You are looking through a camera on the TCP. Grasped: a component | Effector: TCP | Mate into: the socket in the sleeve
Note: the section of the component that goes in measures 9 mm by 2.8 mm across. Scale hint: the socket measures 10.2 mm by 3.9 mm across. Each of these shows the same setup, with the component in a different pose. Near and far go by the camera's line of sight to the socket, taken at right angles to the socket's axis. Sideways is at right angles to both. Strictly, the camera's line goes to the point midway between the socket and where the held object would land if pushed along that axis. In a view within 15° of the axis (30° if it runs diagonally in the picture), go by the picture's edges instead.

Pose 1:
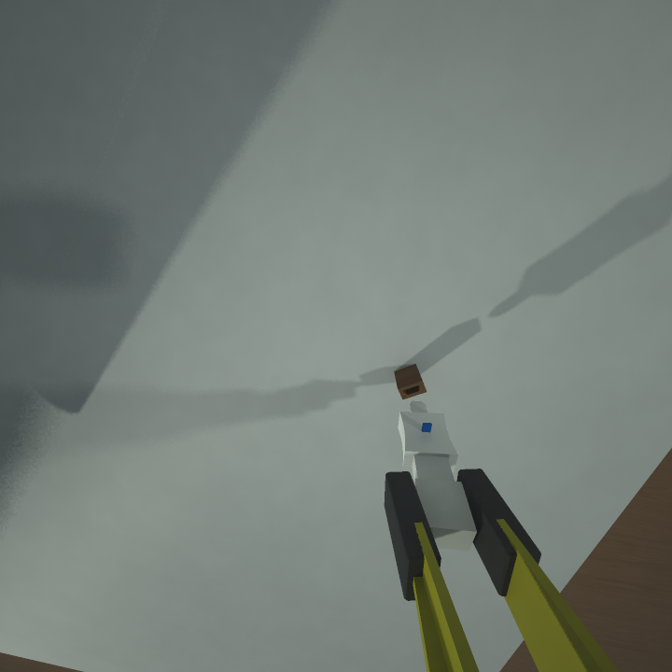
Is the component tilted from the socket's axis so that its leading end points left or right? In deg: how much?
Right, 3.0 degrees

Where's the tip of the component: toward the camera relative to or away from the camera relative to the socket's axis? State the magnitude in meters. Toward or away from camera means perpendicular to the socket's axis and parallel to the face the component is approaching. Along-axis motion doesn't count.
Away, 0.0036 m

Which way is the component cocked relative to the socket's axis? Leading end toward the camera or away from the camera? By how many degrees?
Toward, 7.6 degrees

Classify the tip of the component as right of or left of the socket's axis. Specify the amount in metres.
Right, 0.0006 m

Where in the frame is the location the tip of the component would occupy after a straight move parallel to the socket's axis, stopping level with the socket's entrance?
(414, 395)

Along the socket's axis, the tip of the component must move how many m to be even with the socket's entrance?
0.0072 m

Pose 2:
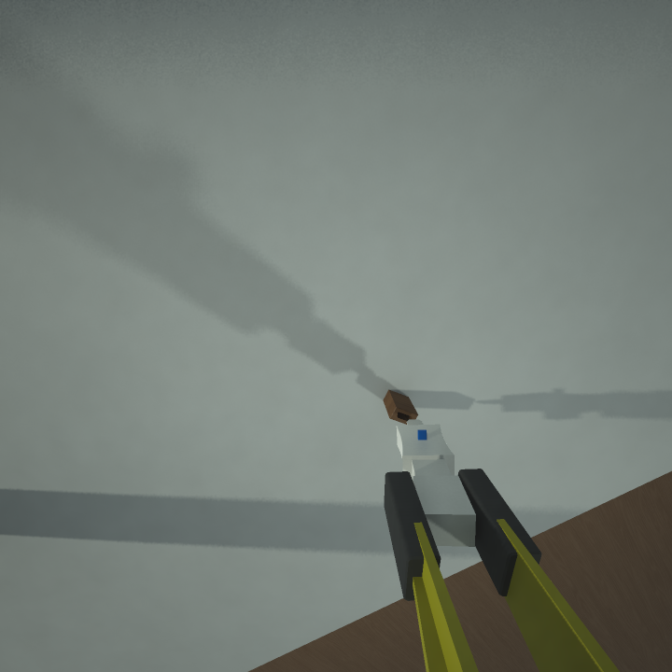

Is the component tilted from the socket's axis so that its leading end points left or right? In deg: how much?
Right, 5.3 degrees

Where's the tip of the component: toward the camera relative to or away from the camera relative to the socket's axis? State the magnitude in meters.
Away, 0.0025 m

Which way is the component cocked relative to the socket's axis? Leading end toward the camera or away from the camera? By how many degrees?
Away, 6.0 degrees

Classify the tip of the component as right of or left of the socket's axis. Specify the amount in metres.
Right, 0.0041 m

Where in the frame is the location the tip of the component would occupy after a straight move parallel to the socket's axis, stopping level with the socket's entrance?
(411, 417)

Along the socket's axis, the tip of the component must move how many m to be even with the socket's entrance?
0.0032 m

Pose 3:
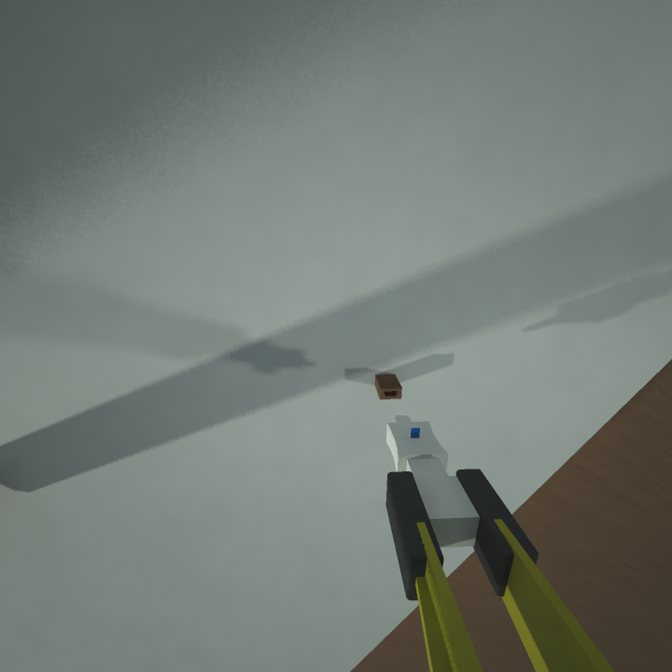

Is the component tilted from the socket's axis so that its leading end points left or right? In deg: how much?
0.0 degrees

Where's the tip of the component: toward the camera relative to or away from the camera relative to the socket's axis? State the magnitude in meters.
0.0000 m

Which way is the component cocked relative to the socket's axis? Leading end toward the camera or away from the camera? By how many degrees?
0.0 degrees

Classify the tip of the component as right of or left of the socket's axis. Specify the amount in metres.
0.0000 m

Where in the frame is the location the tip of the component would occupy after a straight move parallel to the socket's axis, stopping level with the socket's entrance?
(390, 393)

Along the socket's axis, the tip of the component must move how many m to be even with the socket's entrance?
0.0269 m
